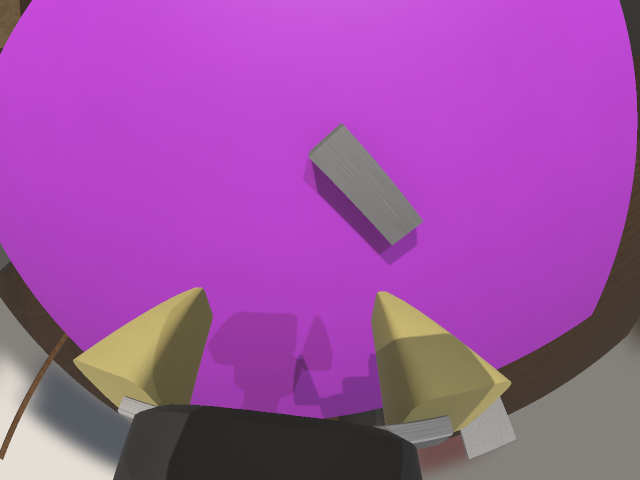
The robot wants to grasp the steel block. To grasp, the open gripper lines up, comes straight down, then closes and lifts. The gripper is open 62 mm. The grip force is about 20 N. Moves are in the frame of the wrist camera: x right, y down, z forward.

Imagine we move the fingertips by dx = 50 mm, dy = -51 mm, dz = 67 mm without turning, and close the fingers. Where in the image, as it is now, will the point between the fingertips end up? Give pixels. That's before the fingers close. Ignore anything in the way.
(382, 197)

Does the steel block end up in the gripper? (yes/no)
no

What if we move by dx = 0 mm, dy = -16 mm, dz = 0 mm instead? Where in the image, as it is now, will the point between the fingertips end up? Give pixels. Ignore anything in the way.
(287, 262)

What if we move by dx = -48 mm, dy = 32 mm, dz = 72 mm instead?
(231, 322)

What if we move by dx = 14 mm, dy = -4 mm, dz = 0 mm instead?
(326, 296)

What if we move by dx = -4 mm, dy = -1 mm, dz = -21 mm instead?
(267, 322)
